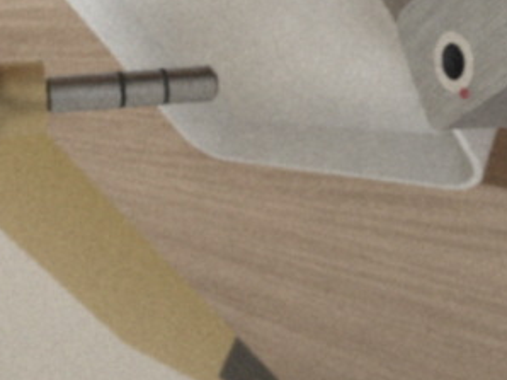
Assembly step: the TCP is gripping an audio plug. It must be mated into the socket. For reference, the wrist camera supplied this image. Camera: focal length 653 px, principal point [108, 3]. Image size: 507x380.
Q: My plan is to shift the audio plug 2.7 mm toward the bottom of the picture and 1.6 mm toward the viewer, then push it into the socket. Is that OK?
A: Not yet. That move goes the wrong way. Swing the audio plug's rear end 3° toward the top of the picture, pivoting on its tip. Shift the audio plug 2.7 mm toward the top of the picture and 1.6 mm toward the viewer. Then push it straight in.
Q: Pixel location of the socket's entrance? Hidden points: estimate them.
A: [452, 61]
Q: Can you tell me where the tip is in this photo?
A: [214, 82]
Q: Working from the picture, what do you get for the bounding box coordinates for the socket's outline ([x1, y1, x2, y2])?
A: [441, 42, 465, 80]
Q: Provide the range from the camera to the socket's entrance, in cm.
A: 13.5 cm
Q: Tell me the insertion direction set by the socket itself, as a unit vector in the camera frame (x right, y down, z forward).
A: [0.99, -0.01, 0.12]
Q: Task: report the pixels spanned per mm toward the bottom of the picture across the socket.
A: 5.5
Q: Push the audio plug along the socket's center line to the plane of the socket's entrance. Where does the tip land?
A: [448, 76]
